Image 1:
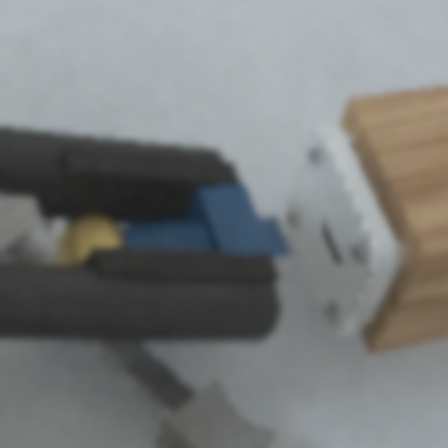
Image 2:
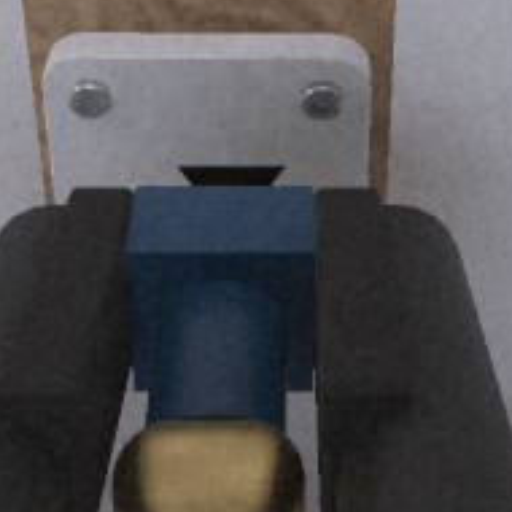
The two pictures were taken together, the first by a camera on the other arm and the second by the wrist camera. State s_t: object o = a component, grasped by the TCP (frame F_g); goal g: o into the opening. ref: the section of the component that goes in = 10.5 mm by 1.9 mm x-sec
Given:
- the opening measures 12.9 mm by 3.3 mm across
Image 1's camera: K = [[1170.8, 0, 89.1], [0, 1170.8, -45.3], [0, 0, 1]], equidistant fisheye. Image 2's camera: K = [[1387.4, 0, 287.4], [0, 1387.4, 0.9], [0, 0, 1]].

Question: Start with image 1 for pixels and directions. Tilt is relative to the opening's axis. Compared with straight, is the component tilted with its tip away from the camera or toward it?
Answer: It's tilted with its tip away from the camera.

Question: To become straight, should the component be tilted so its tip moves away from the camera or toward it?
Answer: It should be tilted so its tip moves toward the camera.

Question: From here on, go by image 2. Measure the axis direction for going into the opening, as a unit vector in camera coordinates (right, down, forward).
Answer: [0.01, -0.52, 0.85]

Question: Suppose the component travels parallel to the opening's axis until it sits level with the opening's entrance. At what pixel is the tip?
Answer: [234, 135]

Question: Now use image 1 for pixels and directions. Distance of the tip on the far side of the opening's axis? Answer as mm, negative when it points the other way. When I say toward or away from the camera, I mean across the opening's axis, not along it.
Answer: -5

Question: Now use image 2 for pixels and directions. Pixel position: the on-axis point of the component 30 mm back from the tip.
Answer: [216, 410]

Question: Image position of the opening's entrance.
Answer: [231, 176]

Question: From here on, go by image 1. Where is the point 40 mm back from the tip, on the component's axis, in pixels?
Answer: [100, 258]

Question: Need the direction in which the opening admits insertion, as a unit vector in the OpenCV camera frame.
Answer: [0.97, -0.07, 0.23]

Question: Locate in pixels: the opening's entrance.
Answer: [330, 243]

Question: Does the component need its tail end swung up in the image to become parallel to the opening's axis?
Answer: No

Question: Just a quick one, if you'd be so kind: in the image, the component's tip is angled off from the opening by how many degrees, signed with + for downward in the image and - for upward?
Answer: +1.7°

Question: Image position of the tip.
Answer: [283, 238]

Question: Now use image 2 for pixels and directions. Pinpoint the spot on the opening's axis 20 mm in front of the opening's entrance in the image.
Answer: [222, 296]

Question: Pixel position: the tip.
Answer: [229, 208]

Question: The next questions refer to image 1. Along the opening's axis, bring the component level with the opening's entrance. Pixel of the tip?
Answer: [338, 229]

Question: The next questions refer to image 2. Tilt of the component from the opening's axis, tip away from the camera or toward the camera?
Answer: Away

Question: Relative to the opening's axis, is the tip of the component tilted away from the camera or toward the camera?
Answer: Away
